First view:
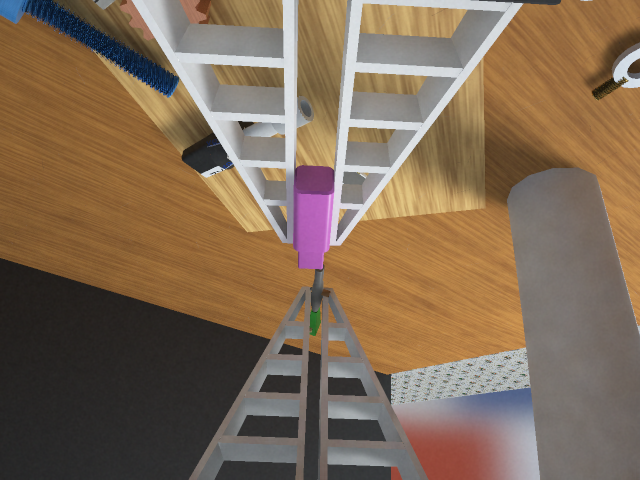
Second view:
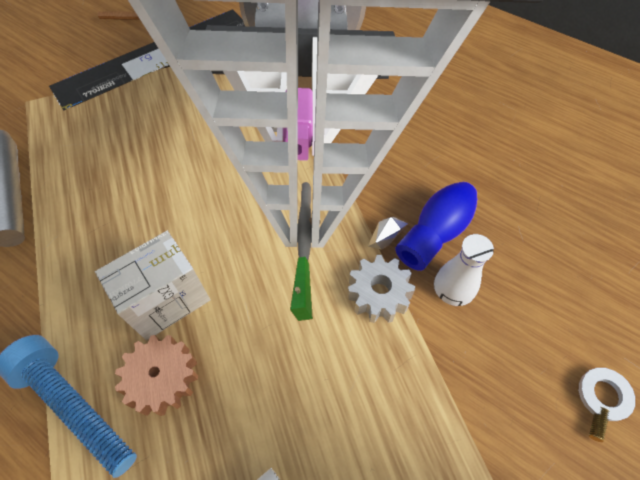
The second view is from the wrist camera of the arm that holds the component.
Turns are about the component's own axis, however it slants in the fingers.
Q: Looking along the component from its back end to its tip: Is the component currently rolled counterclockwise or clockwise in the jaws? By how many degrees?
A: 18° counterclockwise
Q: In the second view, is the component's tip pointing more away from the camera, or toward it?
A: away
